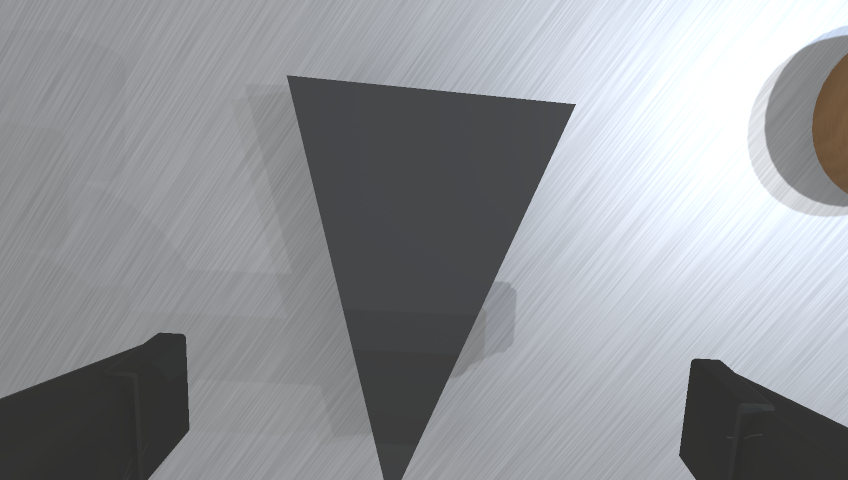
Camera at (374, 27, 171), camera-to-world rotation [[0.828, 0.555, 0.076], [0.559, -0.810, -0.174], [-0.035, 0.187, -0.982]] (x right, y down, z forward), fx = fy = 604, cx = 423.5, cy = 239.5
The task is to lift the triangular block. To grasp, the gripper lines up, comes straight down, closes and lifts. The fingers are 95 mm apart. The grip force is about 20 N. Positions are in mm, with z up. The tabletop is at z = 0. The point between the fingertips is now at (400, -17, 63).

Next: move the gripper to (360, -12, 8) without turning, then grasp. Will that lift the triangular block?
No

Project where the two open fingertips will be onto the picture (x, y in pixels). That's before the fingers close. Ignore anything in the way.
(152, 209) and (496, 223)

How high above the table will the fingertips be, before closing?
8 mm
